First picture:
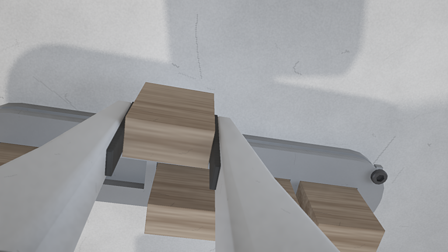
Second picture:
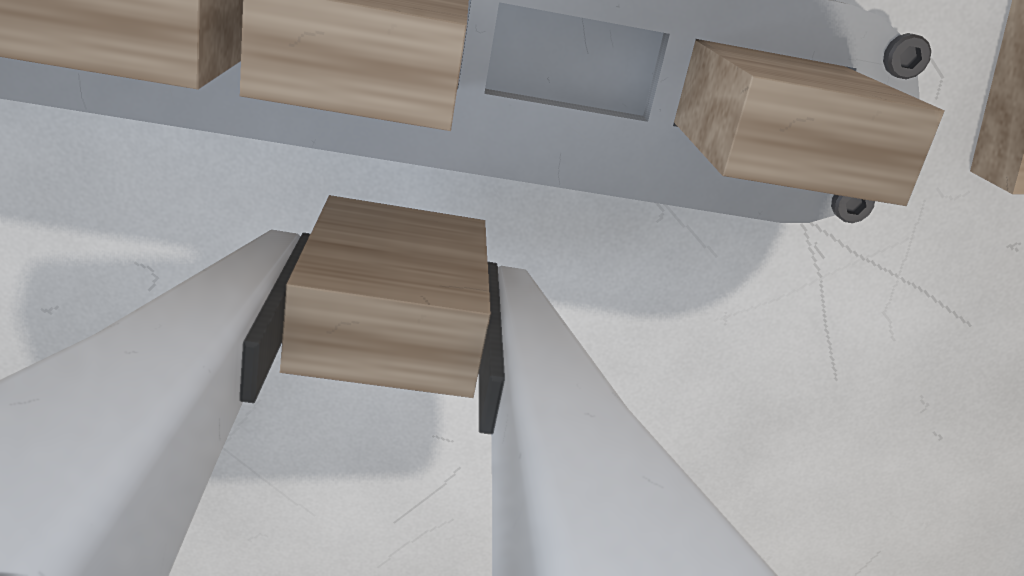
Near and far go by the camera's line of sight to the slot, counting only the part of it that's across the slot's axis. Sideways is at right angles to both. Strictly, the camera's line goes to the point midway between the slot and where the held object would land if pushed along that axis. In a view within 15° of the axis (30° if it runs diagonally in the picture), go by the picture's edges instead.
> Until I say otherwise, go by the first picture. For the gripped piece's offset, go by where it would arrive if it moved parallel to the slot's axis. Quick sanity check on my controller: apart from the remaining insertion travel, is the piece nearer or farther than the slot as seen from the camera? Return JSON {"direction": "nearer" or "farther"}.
{"direction": "nearer"}
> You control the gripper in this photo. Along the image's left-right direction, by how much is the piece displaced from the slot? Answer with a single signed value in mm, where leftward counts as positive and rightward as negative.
-14.0 mm
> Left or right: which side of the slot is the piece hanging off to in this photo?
right
